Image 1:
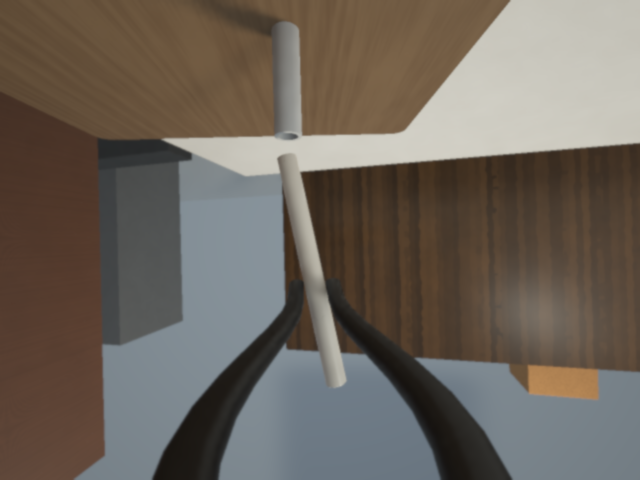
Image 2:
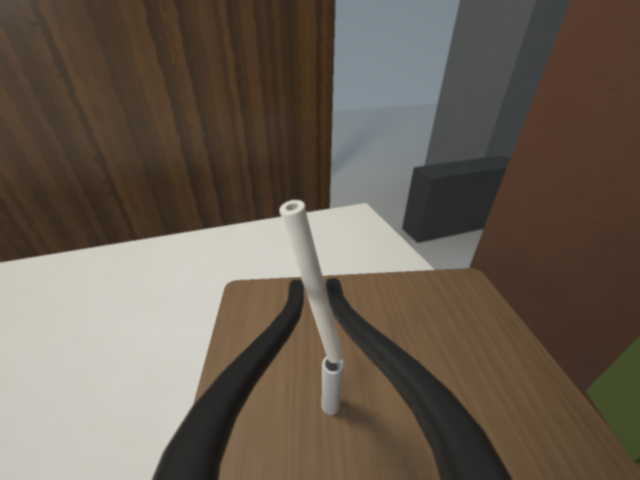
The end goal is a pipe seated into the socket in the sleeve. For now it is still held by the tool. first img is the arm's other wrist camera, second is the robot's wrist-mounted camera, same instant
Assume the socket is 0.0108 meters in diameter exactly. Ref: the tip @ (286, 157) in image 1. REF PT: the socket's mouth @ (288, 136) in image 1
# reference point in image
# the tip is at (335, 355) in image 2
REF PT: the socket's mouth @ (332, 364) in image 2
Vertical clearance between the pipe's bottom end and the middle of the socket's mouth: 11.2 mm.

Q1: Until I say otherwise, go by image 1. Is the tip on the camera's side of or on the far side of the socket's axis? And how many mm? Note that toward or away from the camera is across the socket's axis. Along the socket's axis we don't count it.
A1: 1.1 mm to the camera's side
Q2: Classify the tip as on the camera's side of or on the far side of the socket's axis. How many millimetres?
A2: 1.1 mm to the camera's side
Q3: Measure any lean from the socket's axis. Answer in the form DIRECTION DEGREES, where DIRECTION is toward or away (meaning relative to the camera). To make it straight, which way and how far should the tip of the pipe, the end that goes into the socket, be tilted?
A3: toward 5
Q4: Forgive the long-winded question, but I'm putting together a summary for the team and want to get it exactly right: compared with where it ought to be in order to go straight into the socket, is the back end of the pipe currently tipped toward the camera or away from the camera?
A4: Toward
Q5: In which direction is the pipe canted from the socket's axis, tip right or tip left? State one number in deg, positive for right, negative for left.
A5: -11
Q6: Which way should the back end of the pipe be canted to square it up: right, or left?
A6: It should be canted left.
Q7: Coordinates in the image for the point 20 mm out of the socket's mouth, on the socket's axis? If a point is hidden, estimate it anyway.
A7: (289, 174)
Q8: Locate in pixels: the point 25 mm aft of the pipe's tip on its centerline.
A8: (296, 203)
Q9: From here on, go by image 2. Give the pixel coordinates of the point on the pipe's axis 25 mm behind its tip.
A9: (328, 334)
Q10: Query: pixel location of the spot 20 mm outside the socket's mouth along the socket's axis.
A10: (333, 345)
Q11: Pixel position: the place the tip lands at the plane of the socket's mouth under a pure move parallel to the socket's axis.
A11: (334, 365)
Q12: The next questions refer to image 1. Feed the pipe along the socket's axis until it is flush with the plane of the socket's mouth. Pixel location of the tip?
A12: (286, 135)
